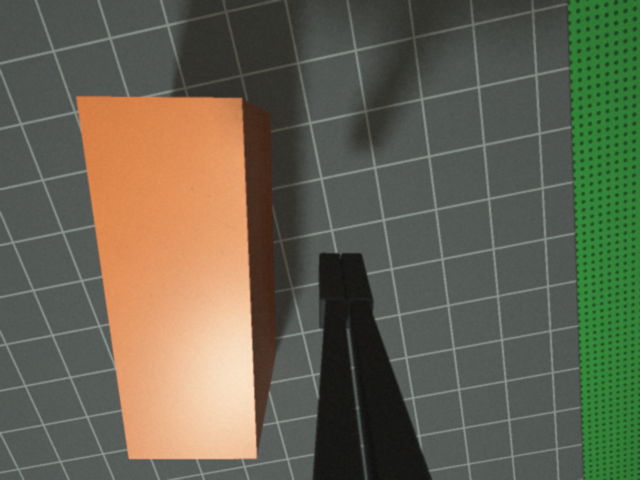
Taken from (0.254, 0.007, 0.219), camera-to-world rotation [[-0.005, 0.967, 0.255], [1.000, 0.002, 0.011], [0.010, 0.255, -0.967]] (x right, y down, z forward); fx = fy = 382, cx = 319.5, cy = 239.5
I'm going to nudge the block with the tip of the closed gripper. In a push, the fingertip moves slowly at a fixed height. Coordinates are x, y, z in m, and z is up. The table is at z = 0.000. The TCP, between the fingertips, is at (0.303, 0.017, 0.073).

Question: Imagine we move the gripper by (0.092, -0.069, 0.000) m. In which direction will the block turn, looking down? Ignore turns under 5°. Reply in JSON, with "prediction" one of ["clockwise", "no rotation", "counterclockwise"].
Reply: {"prediction": "clockwise"}

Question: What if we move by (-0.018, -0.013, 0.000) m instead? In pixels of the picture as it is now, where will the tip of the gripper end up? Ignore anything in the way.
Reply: (307, 222)

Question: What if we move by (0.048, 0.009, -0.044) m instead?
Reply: (350, 323)
